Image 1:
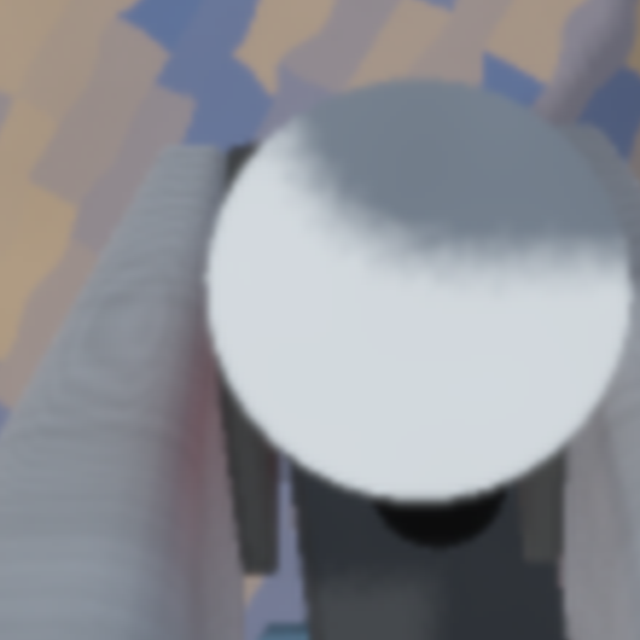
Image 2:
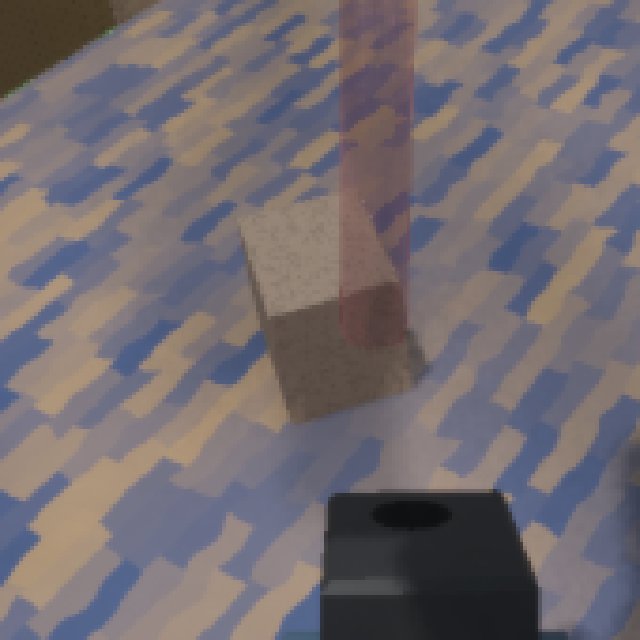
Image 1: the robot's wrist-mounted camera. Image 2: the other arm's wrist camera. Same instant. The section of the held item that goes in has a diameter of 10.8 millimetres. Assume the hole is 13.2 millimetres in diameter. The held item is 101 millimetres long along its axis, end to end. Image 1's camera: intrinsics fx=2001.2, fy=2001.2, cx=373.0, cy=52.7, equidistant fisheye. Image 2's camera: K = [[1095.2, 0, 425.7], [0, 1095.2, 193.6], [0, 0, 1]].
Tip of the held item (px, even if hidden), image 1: (366, 410)
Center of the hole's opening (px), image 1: (438, 482)
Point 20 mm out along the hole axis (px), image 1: (439, 418)
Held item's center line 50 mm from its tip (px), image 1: (380, 376)
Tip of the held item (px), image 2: (373, 334)
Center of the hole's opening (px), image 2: (411, 514)
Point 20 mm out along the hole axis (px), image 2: (411, 394)
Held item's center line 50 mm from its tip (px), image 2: (378, 24)
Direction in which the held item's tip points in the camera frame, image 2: [-0.03, 0.94, 0.35]
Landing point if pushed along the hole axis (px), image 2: (373, 519)
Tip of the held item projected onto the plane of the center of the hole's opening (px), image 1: (375, 508)

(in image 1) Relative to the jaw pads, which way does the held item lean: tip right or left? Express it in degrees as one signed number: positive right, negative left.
-2

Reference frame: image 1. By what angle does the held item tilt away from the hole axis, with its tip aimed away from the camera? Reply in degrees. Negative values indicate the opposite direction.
16

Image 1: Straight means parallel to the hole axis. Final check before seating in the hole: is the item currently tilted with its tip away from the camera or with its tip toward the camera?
It is tilted with its tip 16° away from the camera.

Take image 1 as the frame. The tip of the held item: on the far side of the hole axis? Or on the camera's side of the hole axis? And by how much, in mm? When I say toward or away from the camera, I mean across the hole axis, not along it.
Camera's side, 2.4 mm

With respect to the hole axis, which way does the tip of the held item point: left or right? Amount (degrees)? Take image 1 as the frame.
Left, 2°

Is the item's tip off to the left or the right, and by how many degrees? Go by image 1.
The left, 2°
